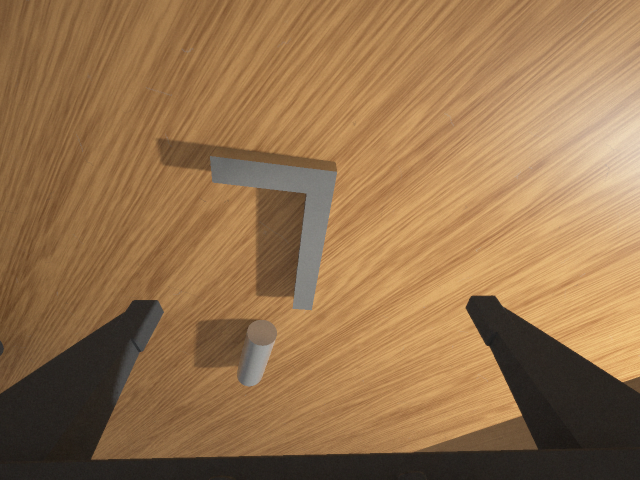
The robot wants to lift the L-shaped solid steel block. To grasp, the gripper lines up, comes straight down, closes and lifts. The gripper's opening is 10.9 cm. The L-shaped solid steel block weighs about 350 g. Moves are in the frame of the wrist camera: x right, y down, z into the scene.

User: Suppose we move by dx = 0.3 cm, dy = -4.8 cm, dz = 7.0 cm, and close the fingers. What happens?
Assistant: The fingers miss it, and close on air.
